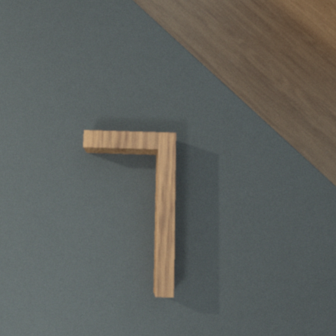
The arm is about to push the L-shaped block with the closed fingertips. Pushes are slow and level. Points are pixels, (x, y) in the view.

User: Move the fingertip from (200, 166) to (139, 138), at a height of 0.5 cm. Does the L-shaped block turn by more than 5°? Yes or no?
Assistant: Yes
